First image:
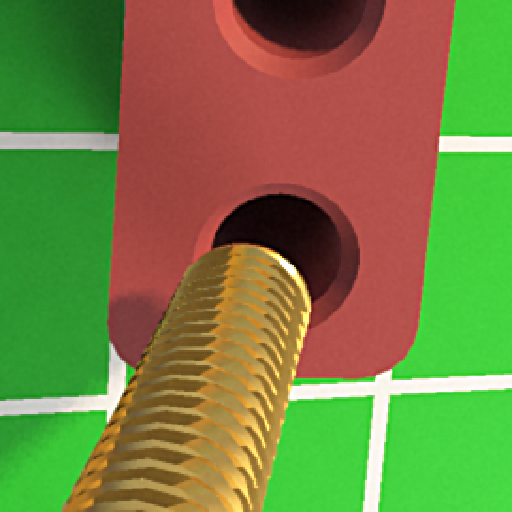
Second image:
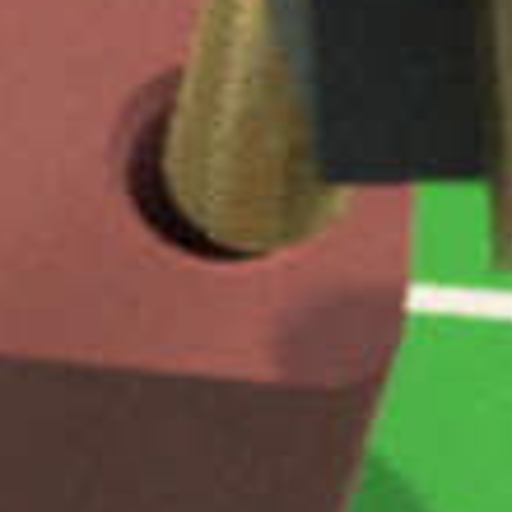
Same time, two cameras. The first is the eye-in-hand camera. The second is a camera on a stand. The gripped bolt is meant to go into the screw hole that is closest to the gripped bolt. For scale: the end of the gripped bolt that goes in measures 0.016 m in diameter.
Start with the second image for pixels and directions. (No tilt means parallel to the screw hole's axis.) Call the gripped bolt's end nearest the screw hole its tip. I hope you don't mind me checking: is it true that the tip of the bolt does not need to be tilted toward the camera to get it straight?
No
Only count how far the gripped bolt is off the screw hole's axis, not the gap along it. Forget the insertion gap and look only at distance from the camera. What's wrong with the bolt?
Too close to the camera.
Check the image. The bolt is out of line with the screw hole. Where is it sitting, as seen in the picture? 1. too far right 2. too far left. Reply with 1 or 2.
1
